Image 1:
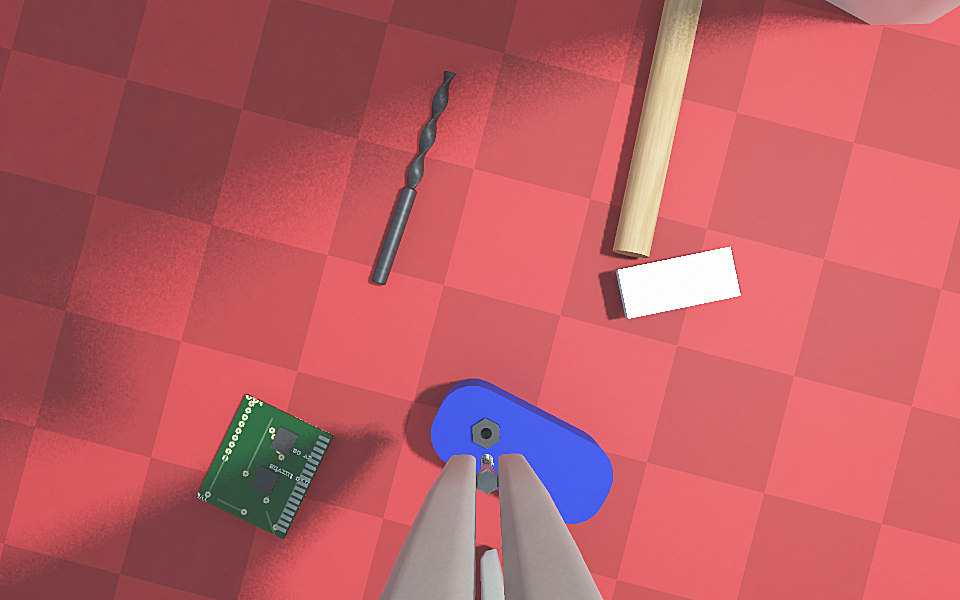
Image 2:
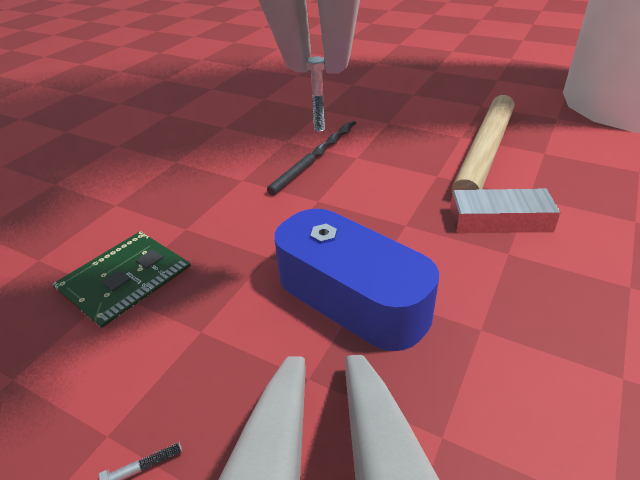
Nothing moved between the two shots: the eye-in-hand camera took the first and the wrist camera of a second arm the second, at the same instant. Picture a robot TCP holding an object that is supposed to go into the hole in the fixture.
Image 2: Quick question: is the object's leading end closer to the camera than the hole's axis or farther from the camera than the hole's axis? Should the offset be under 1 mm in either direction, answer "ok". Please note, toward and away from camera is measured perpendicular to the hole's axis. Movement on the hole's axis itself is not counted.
ok

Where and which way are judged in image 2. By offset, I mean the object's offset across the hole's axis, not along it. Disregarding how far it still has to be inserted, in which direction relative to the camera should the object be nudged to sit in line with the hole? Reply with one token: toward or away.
toward

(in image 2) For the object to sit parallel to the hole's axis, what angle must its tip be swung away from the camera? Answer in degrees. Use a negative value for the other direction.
0.0
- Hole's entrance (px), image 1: (486, 433)
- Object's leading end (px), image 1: (486, 460)
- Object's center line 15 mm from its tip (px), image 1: (487, 476)
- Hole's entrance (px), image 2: (323, 232)
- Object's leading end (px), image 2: (319, 129)
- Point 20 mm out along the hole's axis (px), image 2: (321, 179)
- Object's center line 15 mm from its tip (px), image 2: (316, 76)
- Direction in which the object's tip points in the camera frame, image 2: [0.04, 0.77, 0.64]
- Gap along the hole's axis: 36.1 mm
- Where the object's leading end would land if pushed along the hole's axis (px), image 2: (324, 230)
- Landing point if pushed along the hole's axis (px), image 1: (486, 430)

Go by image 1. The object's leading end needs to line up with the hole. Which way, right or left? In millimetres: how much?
0.0 mm
